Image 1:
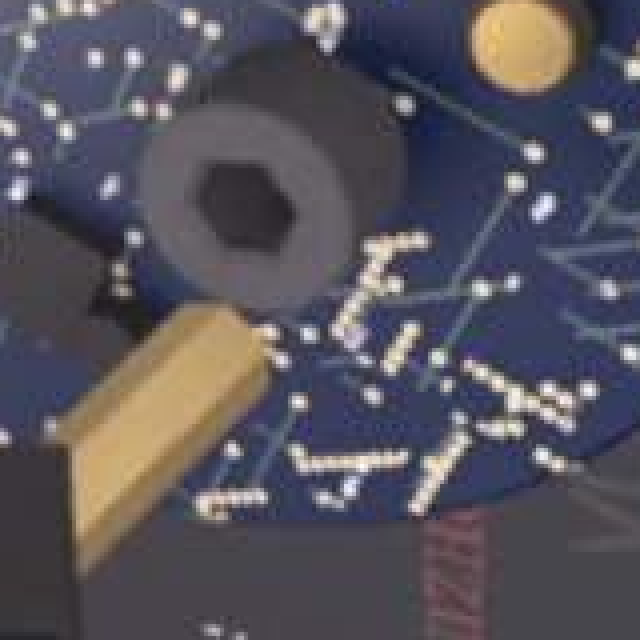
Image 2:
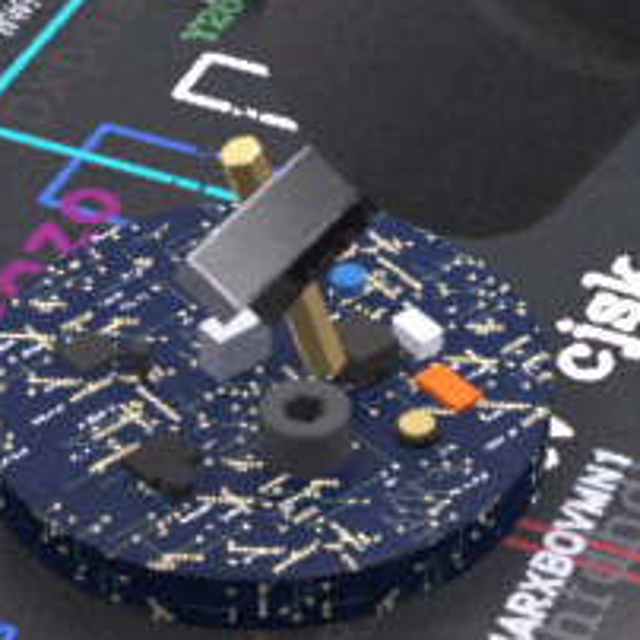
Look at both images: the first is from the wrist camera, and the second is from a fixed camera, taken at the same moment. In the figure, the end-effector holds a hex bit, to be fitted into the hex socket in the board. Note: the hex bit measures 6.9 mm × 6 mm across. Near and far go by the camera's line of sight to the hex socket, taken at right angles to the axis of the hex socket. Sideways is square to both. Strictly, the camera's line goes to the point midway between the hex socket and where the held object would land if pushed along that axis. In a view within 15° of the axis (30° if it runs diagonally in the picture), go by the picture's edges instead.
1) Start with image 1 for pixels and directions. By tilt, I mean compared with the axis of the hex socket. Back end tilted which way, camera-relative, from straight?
Away from the camera.

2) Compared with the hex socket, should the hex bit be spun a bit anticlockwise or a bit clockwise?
clockwise
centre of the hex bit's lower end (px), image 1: (231, 341)
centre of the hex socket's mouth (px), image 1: (240, 212)
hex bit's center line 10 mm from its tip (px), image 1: (123, 445)
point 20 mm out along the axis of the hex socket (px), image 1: (92, 379)
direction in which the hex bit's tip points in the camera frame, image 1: [0.67, -0.60, 0.45]
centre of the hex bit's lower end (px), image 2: (326, 365)
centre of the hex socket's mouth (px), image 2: (304, 406)
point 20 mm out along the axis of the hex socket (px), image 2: (304, 312)
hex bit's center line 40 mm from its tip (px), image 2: (254, 187)
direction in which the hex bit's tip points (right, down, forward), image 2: [0.23, 0.74, 0.63]
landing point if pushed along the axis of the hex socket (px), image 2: (326, 419)
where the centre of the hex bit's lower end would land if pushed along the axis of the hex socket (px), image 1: (309, 245)
